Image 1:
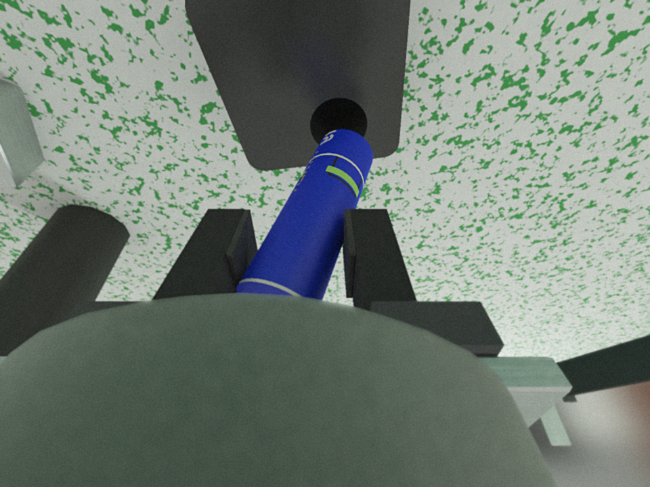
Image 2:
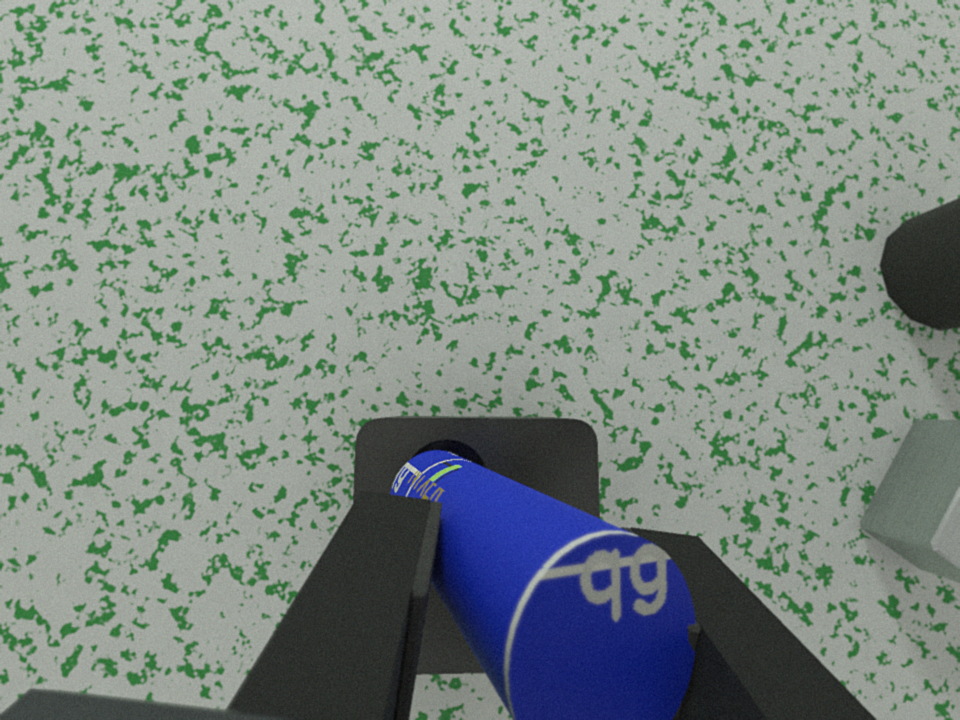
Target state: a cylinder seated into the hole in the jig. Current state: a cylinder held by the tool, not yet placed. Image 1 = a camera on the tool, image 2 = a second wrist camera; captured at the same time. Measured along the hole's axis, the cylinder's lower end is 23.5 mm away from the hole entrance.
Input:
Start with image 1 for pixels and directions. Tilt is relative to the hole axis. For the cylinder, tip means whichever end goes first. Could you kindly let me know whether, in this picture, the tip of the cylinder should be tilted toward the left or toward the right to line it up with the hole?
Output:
The tip should be tilted toward the left.

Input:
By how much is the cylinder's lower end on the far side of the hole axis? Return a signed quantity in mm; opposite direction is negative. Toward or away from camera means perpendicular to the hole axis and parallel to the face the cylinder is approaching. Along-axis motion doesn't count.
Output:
0
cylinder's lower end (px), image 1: (345, 155)
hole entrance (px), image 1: (338, 126)
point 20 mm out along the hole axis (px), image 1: (339, 150)
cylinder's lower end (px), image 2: (434, 495)
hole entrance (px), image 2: (446, 482)
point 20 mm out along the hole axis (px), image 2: (444, 494)
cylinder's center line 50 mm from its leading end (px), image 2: (511, 563)
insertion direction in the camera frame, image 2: [-0.05, 0.12, 0.99]
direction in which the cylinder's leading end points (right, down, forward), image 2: [-0.36, 0.08, 0.93]
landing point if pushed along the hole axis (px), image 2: (439, 481)
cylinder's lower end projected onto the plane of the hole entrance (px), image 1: (343, 126)

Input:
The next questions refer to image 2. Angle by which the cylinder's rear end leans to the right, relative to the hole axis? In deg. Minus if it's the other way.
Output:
+18
